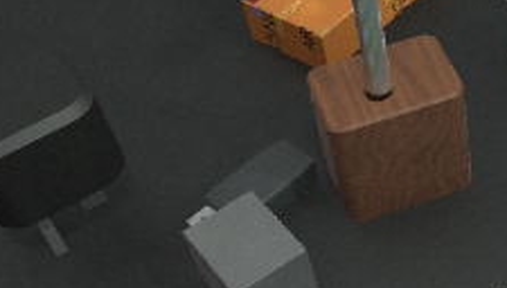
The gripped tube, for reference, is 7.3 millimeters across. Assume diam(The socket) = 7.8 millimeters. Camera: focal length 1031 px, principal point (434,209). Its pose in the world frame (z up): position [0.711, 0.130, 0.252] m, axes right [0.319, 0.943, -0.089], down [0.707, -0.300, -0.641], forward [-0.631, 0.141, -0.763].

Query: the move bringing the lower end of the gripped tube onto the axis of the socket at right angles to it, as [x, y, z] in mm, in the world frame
[-0.2, -0.7, 0.0]
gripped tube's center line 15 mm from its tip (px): (373,47)
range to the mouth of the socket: 30.9 cm
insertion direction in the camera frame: [0.09, 0.64, 0.76]
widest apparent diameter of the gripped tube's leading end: 25 px
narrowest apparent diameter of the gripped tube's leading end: 16 px
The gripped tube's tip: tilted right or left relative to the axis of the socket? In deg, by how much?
1° left
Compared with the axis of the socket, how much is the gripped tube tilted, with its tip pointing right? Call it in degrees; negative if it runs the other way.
-1
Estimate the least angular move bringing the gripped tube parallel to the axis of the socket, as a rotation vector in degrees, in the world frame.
[1, 1, 0]
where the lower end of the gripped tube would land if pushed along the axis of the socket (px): (380,90)
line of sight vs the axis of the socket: 47°
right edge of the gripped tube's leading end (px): (391,84)
